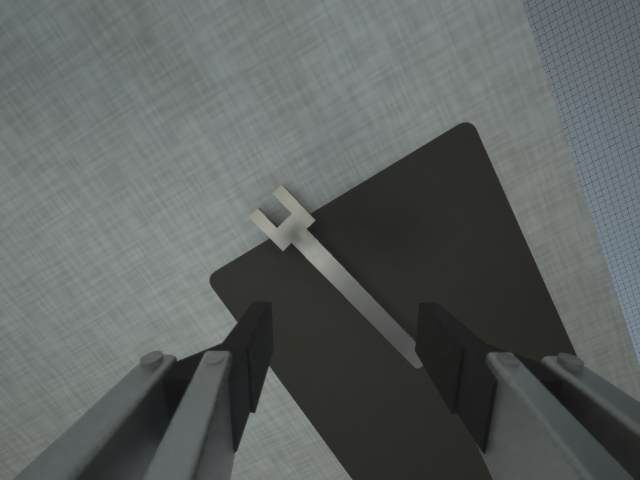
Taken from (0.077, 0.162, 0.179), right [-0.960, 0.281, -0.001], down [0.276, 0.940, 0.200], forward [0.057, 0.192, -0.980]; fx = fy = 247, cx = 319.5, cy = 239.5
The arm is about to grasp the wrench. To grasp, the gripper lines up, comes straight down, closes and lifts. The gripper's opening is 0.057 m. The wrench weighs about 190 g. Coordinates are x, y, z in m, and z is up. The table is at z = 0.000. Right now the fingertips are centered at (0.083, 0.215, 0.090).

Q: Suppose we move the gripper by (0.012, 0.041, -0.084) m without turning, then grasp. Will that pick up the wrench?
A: No.

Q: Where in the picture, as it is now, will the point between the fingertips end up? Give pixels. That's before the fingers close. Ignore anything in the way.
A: (333, 317)
